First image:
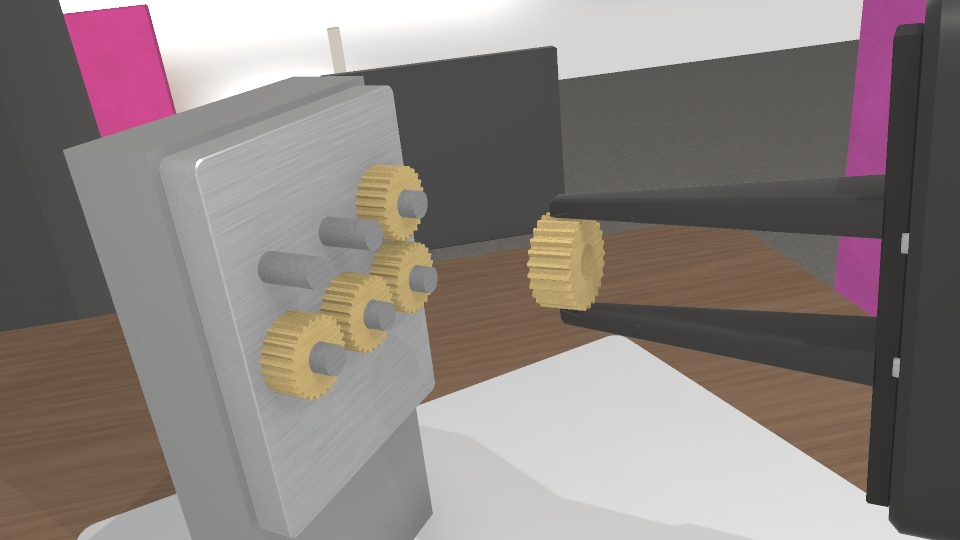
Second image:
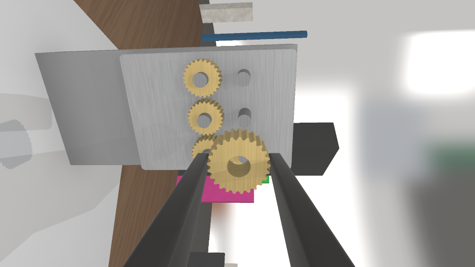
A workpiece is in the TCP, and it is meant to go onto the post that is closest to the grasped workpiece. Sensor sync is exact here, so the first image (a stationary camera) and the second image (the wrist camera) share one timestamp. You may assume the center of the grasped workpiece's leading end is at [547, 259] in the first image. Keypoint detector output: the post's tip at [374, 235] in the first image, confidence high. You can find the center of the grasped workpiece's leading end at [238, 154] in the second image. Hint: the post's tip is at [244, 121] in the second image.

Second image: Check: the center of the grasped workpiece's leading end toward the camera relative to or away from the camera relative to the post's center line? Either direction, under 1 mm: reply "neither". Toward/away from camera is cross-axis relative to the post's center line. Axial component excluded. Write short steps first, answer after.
The second image: leading end at [238, 154], post at [244, 121]
The first image: leading end at [547, 259], post at [374, 235]
Let g be the gap along the axis, d the offset away from the second image's camera, and s the offset to the right in the second image
s ≈ -1.1 mm
In the second image it looks 18.7 mm out along the axis: 0.32 g + 0.95 d + 0.01 s = 18.7
In the first image it looks 57.6 mm out along the axis: 0.83 g + 0.54 d - 0.17 s = 57.6
Solving: g = 72.2 mm, d = -4.6 mm
Answer: Toward
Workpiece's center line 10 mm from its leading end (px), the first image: [575, 261]
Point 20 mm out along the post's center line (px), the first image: [419, 240]
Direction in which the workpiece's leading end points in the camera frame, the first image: [-0.87, -0.06, 0.49]
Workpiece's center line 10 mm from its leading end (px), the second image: [238, 163]
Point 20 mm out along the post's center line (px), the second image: [243, 129]
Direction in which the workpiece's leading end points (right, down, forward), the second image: [0.00, -0.33, 0.95]
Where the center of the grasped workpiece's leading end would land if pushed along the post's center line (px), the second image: [243, 116]
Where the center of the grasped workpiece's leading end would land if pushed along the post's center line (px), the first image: [367, 241]
